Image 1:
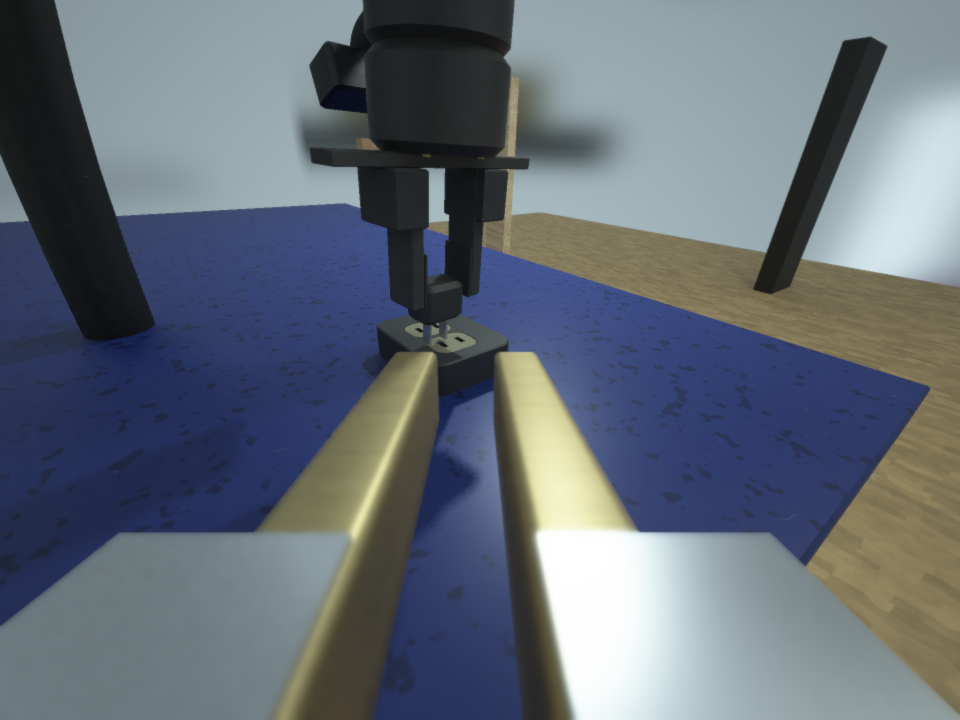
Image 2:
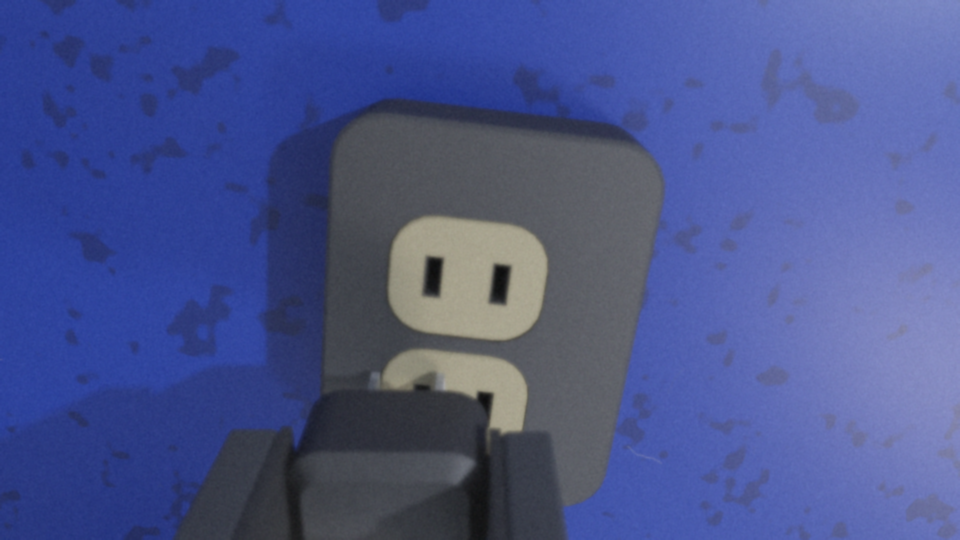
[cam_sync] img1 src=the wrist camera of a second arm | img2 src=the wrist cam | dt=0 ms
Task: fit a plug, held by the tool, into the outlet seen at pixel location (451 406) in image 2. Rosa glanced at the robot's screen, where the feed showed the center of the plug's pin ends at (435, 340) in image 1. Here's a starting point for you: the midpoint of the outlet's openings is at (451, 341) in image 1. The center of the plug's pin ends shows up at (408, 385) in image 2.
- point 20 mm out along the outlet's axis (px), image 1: (450, 311)
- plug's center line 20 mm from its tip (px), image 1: (435, 310)
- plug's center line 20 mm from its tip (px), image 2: (398, 447)
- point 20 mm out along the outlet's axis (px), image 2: (445, 466)
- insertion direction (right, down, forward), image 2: [0.03, -0.35, 0.94]
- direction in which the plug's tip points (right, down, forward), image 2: [0.00, -0.39, 0.92]
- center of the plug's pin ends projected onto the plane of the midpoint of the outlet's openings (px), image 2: (409, 381)
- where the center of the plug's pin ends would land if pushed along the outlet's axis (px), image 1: (435, 343)
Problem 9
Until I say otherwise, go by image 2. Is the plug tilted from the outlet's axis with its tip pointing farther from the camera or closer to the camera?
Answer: closer
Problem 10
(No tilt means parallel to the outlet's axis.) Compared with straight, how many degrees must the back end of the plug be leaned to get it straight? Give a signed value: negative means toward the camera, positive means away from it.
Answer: -2°
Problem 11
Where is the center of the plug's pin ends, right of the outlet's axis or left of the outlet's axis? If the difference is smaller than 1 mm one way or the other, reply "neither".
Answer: left
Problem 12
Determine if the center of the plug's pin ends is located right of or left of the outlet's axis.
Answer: left
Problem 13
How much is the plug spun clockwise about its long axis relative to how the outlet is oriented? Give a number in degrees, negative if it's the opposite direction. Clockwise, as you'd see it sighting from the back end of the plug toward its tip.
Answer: -6
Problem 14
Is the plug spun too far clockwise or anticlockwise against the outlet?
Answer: anticlockwise
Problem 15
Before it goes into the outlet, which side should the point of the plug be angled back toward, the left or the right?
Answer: It should be angled back toward the right.
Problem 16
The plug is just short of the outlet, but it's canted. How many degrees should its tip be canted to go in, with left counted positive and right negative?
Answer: -2°
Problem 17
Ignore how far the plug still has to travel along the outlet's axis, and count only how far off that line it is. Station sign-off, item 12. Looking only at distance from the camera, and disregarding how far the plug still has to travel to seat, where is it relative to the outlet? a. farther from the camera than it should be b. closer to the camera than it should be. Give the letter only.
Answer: b
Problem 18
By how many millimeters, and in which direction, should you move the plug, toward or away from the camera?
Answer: 4.1 mm away from the camera
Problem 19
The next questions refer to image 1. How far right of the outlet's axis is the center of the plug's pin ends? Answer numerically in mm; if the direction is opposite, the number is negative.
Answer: -9.9
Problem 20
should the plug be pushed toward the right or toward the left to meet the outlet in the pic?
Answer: toward the right
